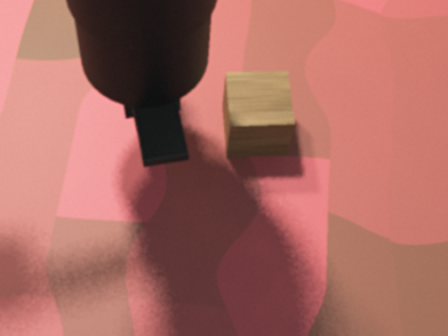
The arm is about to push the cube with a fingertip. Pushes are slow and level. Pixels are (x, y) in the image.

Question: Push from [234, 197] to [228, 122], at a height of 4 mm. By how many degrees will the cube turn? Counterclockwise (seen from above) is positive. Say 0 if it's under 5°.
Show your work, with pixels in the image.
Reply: In the image, it goes mostly up.
The center of mass is at [256, 114]. Projected to the push's height, it's at [254, 126].
The push's line passes left of the center of mass.
Pushing up, left of the center of mass, turns it clockwise.
Answer: -49
